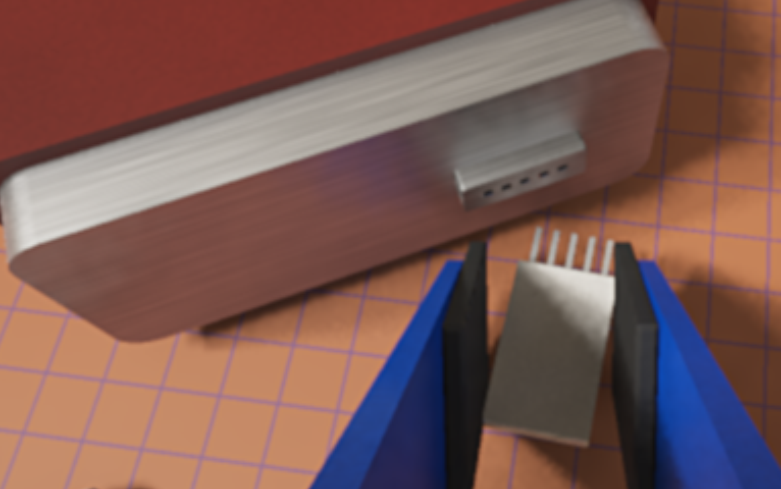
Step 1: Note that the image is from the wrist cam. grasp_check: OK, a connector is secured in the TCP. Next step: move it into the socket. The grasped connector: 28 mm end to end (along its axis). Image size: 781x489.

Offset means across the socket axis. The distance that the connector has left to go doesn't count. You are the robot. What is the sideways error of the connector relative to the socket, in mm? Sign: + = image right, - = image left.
+3.3 mm
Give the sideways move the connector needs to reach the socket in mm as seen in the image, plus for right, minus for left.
-3.3 mm
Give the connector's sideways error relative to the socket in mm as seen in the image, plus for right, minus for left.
+3.3 mm
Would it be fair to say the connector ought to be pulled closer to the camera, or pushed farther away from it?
pulled
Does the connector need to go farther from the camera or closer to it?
Closer to the camera, by 14.6 mm.
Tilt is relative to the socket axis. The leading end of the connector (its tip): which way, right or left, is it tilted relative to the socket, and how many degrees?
Right, 32°
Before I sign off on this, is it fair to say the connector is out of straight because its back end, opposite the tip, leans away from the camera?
No
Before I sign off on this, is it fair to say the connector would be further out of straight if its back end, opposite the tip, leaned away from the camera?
No
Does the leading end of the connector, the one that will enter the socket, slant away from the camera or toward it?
away
